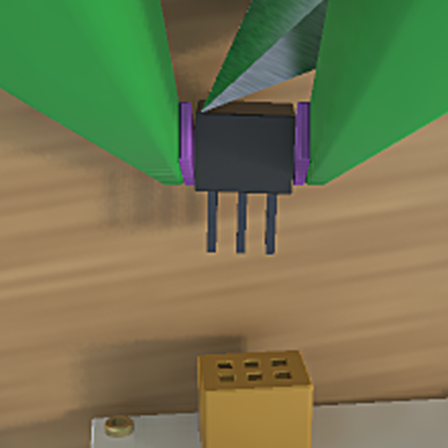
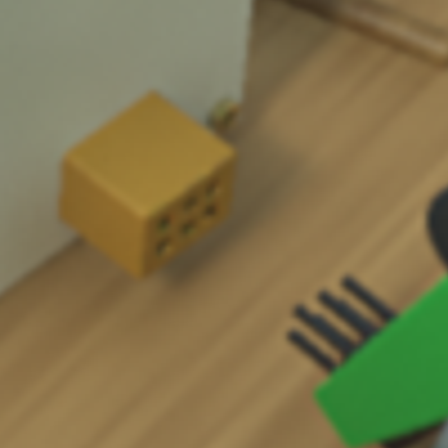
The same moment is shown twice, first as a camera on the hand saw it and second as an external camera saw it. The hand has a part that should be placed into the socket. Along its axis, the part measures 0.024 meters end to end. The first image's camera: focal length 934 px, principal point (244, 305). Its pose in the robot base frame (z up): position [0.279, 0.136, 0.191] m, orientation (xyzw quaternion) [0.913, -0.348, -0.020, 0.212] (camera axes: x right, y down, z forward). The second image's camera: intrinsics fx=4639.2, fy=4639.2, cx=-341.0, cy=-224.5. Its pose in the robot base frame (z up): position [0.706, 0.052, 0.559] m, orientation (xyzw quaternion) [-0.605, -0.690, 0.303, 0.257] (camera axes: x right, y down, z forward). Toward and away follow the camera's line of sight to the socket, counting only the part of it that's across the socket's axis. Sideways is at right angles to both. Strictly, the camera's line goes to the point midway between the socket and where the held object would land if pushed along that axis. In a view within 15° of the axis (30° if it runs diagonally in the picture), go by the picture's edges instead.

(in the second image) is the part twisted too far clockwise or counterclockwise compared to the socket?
clockwise
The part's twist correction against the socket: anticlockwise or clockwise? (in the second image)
The twist correction is anticlockwise.
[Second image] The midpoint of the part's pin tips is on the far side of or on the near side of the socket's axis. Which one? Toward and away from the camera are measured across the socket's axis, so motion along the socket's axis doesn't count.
Far side
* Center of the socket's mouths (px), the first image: (253, 369)
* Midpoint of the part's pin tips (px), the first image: (240, 246)
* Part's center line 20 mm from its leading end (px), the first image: (244, 134)
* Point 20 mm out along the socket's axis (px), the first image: (254, 269)
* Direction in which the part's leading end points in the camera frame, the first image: [-0.04, 0.92, 0.39]
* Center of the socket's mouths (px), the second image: (189, 217)
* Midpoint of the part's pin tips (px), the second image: (317, 306)
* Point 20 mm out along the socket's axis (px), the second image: (289, 293)
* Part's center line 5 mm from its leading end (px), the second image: (342, 326)
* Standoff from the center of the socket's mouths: 23.7 mm
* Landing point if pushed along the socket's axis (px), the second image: (199, 216)
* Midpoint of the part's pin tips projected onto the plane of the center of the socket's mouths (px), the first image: (240, 366)
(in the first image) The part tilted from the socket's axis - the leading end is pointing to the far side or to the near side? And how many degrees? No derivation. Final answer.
Near side, 1°
